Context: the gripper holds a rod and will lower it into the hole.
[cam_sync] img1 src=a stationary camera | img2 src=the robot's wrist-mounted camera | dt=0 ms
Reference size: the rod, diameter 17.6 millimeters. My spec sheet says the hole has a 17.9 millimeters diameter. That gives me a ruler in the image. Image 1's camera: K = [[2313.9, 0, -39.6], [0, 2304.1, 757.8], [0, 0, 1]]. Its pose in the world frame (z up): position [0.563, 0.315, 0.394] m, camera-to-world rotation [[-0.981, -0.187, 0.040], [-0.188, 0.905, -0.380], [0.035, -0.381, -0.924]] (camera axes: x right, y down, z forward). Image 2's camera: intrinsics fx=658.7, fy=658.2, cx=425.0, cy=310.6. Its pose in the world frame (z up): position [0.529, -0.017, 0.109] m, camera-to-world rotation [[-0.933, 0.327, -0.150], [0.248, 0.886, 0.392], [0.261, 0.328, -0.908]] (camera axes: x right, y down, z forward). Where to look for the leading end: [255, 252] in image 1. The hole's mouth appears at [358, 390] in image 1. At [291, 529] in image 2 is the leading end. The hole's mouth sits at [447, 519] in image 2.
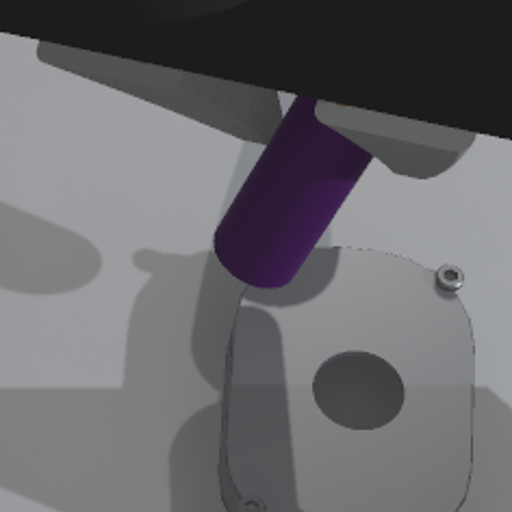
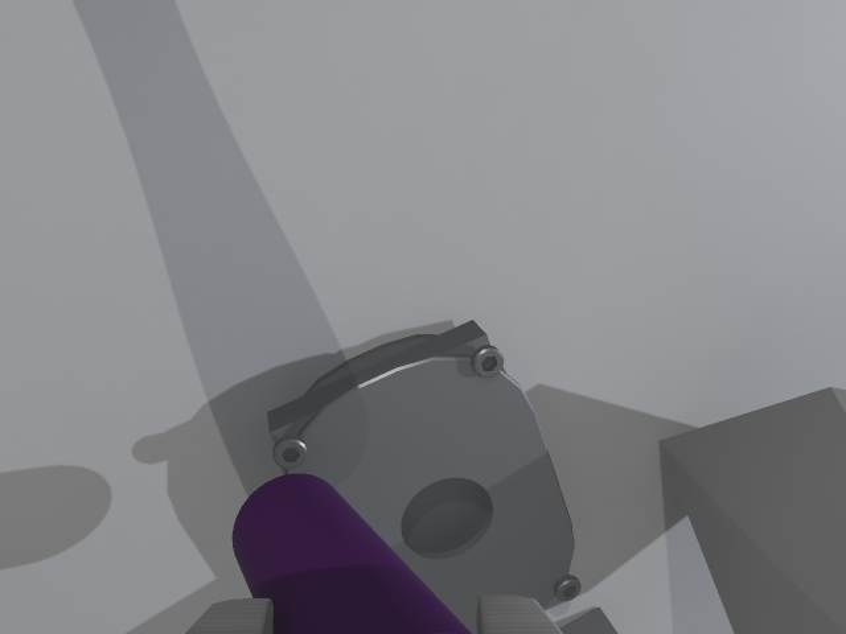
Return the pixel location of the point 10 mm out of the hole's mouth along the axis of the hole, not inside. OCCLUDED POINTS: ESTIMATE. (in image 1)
[368, 362]
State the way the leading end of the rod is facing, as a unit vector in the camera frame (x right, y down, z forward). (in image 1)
[-0.30, 0.47, 0.83]
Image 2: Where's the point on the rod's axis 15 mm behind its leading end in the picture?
[319, 572]
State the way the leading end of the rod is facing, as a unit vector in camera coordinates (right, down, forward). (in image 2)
[-0.44, -0.09, 0.90]
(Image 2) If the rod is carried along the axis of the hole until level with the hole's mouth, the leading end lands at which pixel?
[286, 487]
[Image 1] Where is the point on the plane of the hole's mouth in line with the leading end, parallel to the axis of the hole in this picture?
[246, 285]
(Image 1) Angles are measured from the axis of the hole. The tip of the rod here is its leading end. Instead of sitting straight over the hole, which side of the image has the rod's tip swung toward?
Left
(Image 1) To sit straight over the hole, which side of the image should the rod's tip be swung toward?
Right
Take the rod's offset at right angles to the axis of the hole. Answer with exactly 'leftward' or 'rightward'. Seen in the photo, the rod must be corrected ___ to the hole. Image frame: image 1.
rightward
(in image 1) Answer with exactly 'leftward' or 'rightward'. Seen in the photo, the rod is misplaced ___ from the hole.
leftward
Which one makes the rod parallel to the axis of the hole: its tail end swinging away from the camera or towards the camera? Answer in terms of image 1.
towards
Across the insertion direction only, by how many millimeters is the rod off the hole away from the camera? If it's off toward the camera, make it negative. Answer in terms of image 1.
+16.0 mm
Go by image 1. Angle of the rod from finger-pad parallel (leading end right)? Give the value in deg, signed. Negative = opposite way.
-25
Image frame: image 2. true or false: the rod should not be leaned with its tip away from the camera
true
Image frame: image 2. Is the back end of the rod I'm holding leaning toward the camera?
Yes.
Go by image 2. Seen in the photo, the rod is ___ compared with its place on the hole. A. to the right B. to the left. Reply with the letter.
B
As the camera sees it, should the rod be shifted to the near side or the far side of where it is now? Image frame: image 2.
the far side
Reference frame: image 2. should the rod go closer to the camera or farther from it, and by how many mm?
farther from the camera, 18.2 mm
